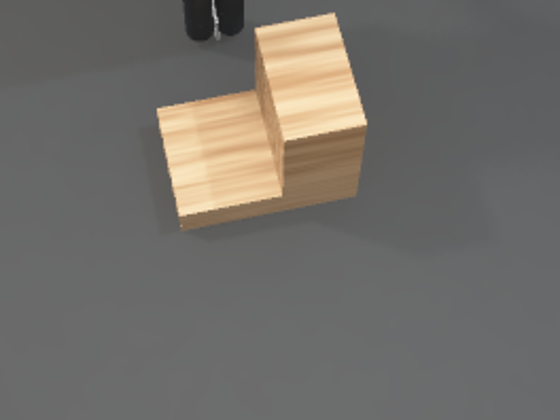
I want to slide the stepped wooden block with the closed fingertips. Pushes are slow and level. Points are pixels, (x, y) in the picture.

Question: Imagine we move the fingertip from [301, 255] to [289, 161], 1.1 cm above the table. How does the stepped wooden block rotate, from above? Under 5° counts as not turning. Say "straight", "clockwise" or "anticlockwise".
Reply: straight
